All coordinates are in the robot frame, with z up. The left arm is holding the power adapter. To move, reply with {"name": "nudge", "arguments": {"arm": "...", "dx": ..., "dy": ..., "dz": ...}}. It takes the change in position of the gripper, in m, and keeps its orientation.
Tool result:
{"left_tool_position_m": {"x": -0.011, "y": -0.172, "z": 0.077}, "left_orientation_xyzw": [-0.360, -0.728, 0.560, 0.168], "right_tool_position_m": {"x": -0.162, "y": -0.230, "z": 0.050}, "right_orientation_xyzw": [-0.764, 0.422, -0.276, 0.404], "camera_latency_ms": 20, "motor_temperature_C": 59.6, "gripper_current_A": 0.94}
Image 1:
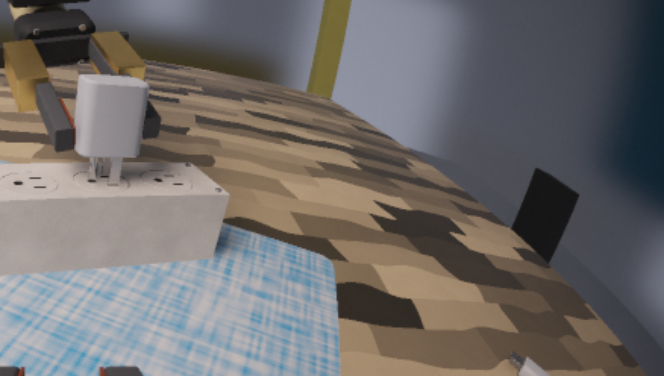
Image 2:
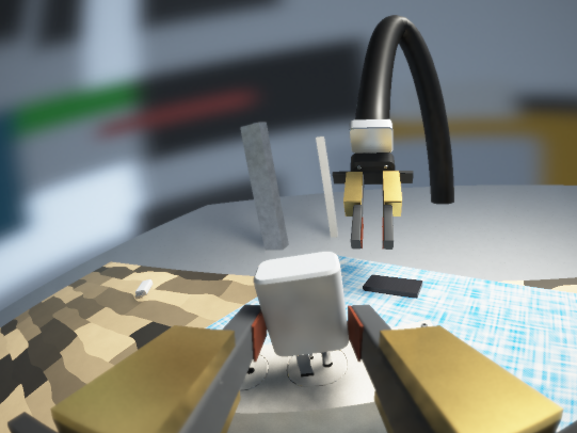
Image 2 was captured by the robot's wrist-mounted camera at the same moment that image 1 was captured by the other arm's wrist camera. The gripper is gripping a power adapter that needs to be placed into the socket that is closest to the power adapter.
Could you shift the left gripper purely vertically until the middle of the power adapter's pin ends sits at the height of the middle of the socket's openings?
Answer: {"name": "nudge", "arguments": {"arm": "left", "dx": 0.000, "dy": 0.000, "dz": -0.002}}
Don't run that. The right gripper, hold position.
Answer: {"name": "nudge", "arguments": {"arm": "right", "dx": 0.000, "dy": 0.000, "dz": 0.000}}
